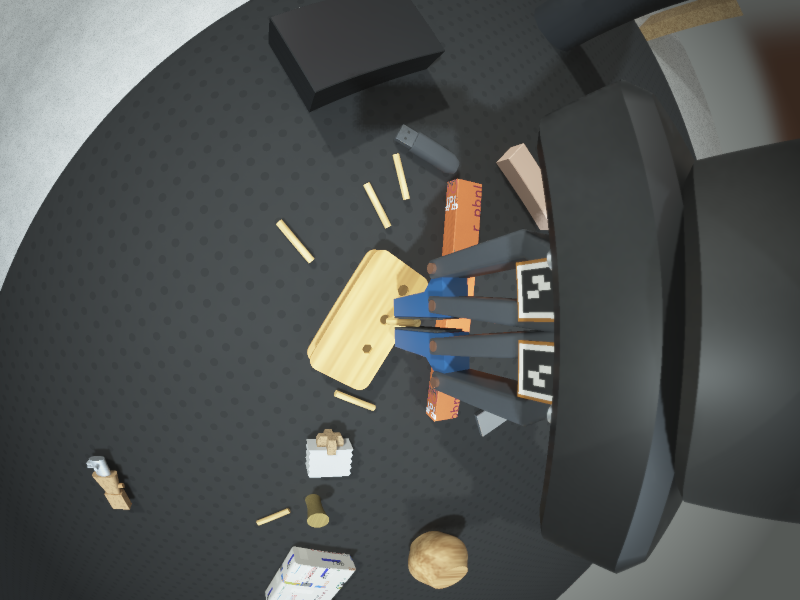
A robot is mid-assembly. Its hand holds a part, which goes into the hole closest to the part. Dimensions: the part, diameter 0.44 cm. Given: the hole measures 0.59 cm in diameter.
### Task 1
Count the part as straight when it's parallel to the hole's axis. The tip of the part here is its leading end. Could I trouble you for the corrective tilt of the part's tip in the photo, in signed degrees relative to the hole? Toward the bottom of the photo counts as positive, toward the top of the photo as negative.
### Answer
-11°
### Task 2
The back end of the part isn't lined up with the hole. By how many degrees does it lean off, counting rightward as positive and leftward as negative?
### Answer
+8°
